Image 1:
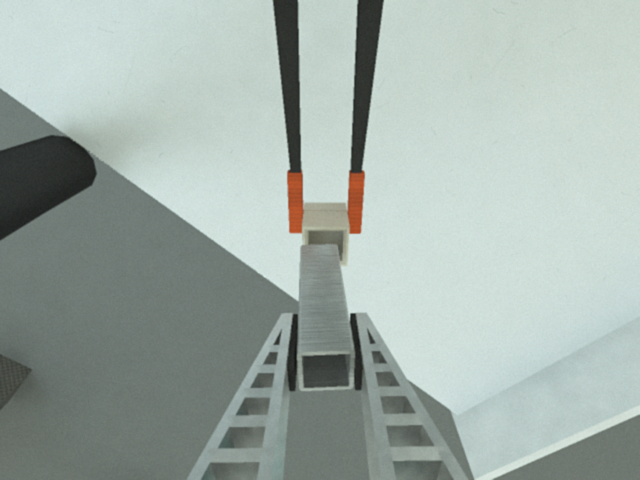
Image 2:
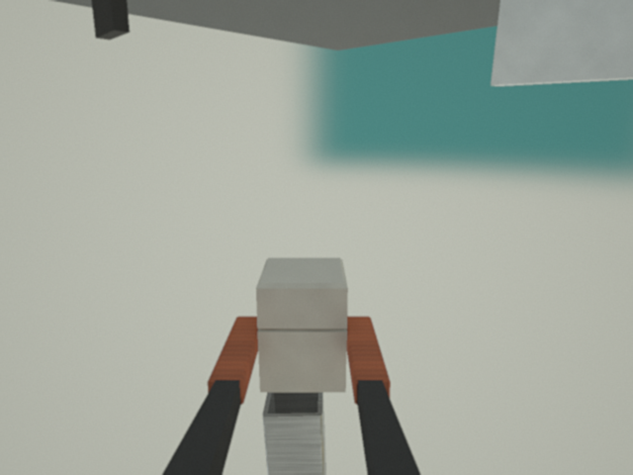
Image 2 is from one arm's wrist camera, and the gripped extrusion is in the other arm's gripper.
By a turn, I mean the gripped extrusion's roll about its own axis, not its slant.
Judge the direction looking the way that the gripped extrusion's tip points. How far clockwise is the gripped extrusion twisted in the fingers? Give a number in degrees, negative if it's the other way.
0
